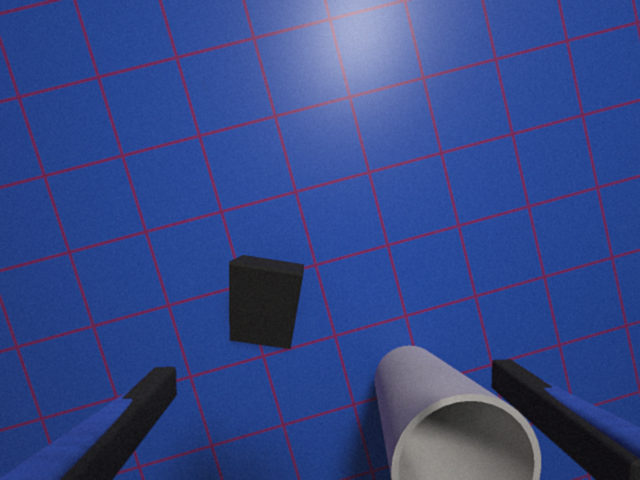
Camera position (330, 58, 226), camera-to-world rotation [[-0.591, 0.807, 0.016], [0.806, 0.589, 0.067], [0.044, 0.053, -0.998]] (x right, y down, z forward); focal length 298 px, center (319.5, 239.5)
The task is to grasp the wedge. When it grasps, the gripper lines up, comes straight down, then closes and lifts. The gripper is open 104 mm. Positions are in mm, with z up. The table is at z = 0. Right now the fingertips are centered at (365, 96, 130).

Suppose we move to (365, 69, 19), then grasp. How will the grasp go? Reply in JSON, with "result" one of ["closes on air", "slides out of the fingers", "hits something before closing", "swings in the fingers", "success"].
{"result": "success"}

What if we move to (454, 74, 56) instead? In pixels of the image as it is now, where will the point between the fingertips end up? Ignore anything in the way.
(201, 412)

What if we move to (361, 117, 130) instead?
(393, 403)

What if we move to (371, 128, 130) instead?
(399, 444)

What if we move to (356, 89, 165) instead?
(352, 409)

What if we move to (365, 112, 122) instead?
(368, 389)

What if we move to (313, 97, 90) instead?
(395, 243)

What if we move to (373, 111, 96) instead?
(344, 370)
